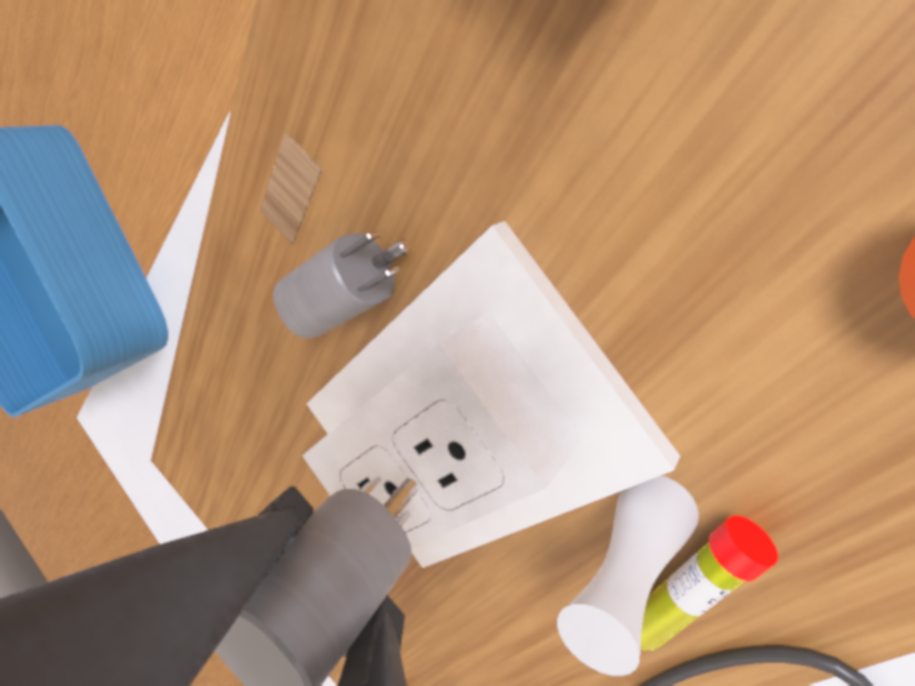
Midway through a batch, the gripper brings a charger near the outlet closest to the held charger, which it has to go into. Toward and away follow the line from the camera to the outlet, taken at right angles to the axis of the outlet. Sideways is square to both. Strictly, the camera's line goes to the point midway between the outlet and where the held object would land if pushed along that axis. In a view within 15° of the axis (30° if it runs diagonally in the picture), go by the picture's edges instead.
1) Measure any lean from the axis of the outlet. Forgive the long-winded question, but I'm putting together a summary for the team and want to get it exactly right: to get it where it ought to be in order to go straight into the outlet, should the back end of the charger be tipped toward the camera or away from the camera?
Away
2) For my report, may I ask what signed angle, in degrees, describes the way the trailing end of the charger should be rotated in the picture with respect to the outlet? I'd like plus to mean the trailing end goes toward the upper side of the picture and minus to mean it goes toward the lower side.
+6°
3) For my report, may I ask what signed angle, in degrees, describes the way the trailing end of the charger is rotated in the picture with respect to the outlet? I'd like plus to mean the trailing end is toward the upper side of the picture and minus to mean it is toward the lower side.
-6°
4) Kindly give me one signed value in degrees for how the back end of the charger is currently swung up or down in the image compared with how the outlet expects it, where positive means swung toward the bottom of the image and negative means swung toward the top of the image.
+6°
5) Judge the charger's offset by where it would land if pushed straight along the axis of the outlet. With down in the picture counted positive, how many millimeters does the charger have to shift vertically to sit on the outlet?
1.4 mm
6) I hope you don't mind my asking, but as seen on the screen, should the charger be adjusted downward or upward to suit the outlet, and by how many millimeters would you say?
Downward, 1.4 mm
